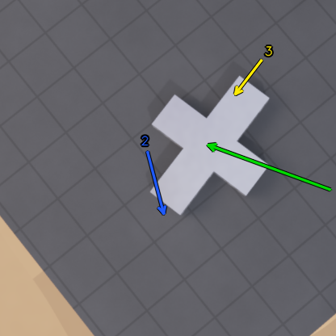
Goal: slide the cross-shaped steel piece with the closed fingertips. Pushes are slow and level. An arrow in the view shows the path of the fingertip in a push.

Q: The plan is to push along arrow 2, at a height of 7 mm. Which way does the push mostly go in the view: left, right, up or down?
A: down

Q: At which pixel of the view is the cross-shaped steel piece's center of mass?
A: [210, 145]

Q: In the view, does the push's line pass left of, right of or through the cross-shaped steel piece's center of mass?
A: Left of it

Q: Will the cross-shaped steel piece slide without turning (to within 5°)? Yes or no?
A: No
